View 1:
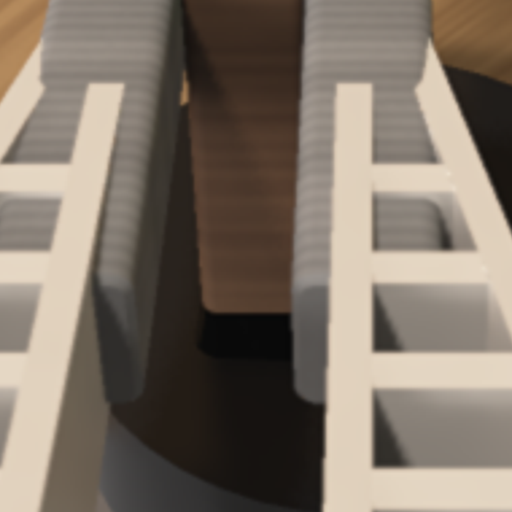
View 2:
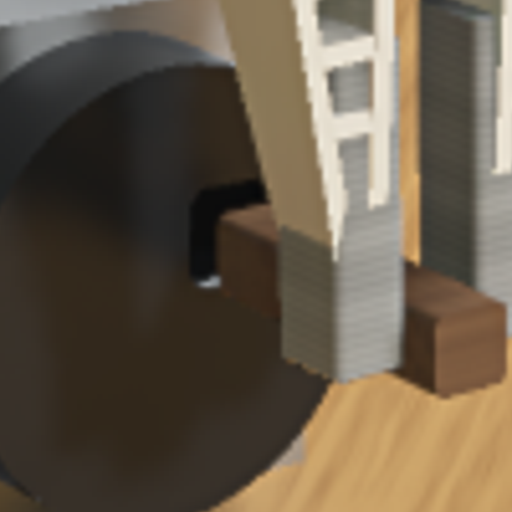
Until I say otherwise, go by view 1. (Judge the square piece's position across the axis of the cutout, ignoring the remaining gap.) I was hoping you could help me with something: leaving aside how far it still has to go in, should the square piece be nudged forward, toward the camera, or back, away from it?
forward
